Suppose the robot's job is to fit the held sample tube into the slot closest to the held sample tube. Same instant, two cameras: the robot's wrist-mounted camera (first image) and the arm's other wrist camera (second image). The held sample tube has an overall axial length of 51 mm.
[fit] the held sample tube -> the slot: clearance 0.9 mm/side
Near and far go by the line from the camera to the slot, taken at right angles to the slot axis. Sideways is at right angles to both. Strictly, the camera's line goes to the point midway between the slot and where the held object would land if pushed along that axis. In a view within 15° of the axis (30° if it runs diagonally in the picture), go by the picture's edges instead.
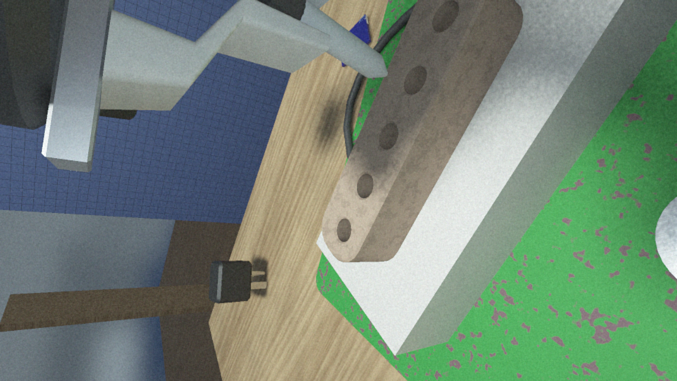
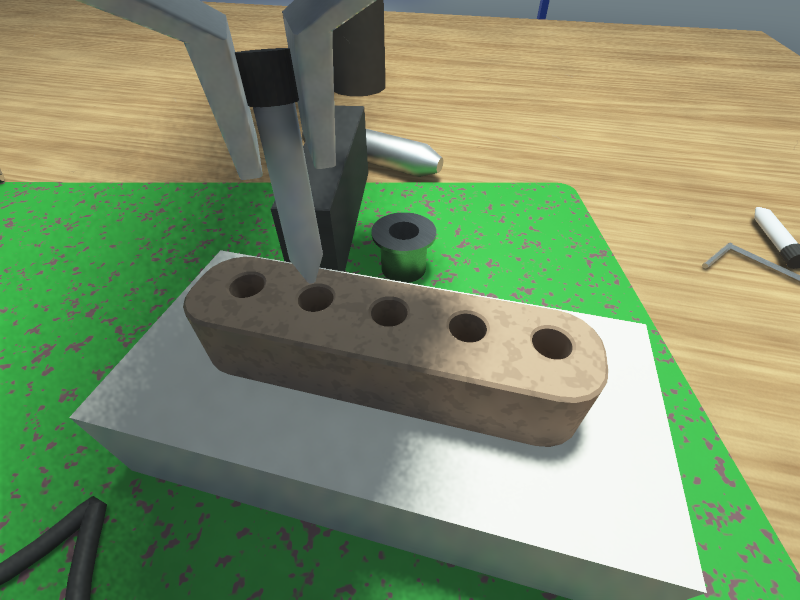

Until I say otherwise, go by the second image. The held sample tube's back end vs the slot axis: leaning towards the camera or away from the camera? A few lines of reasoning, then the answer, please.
If it were straight, the held sample tube would be seen about 48° from end-on
It's seen about 59° from end-on
Its back end leans 59 - 48 = 11° away from the camera, so its tip points towards the camera
Final answer: away
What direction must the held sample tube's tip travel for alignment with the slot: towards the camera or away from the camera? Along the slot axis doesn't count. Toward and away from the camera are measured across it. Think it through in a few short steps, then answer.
The second image: tip at (311, 281), slot at (315, 297)
The first image: tip at (385, 74), slot at (413, 79)
Let g be the gap along the axis, d the offset away from the second image's camera, and s the offset to the right in the second image
s ≈ -0.1 mm
In the second image it looks 4.2 mm out along the axis: 0.72 g + 0.69 d = 4.2
In the first image it looks 9.6 mm out along the axis: 0.73 g - 0.57 d - 0.38 s = 9.6
Solving: g = 9.8 mm, d = -4.2 mm
Final answer: away
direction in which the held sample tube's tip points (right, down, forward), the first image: [0.68, 0.11, 0.73]
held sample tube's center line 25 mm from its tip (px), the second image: (291, 186)
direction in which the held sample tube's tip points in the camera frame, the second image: [0.05, 0.82, 0.57]
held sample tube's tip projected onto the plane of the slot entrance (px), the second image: (317, 307)
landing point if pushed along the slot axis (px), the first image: (404, 82)
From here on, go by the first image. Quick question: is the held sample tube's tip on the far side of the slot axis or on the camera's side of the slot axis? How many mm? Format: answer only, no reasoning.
3.5 mm to the far side
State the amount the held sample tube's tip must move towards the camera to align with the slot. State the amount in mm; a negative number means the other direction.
3.5
